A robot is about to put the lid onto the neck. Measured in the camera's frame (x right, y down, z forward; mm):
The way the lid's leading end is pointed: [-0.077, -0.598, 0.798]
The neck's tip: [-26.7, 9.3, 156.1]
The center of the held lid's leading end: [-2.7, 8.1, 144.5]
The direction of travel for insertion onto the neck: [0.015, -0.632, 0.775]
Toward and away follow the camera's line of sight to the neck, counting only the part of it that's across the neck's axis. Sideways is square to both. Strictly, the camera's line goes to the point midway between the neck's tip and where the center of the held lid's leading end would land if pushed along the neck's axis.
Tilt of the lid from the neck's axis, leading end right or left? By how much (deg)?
Left, 5°
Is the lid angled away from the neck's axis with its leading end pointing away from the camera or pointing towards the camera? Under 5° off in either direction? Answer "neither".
neither
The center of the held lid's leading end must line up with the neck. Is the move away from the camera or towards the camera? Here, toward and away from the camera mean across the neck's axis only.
Away
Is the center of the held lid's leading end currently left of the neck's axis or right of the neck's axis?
Right
